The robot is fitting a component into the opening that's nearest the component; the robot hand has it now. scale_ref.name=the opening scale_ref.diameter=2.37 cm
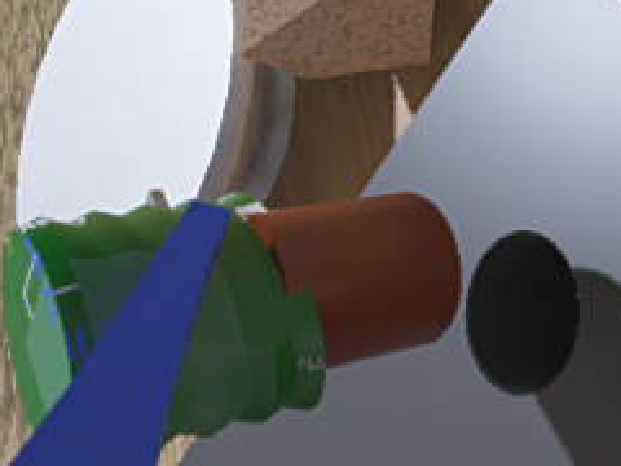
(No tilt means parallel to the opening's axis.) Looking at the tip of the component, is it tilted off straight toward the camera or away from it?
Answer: Toward
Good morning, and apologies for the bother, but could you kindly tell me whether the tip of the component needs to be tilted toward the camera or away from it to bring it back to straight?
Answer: Away
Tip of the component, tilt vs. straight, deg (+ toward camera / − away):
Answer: 6.3°
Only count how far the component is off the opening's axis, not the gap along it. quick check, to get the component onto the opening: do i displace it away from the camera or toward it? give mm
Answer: toward the camera, 4.0 mm
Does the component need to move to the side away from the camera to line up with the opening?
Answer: No
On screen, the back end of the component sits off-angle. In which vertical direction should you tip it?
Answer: Up
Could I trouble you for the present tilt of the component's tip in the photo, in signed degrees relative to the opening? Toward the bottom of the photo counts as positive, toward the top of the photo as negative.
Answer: -13.6°
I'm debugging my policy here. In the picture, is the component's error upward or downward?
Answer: Upward
